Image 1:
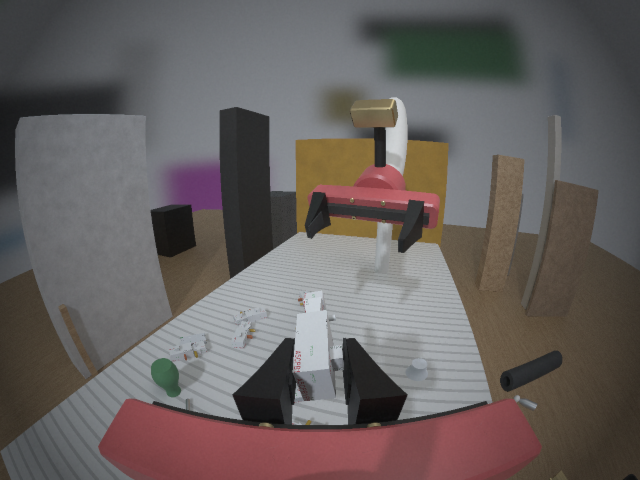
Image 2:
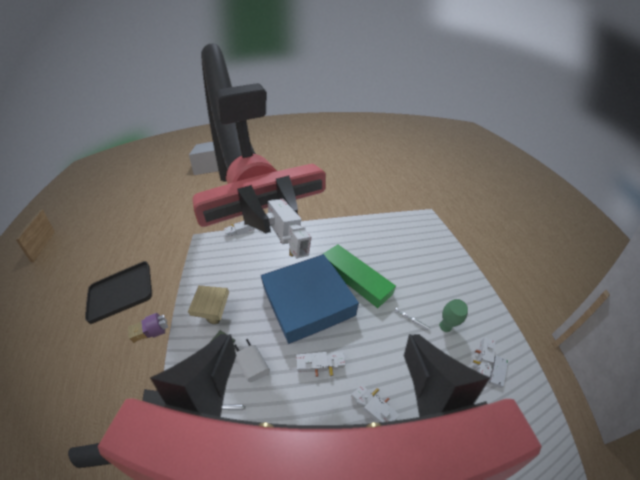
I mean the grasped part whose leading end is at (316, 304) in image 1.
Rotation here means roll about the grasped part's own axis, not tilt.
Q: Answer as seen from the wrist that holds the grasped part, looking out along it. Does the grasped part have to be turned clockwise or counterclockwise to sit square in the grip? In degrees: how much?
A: Clockwise, 10°
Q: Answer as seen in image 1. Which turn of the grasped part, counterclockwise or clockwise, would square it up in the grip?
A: Clockwise
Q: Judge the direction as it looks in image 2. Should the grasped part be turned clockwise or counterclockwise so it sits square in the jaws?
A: Counterclockwise
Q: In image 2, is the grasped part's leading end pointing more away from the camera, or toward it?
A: Toward
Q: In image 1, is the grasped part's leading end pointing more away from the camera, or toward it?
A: Away
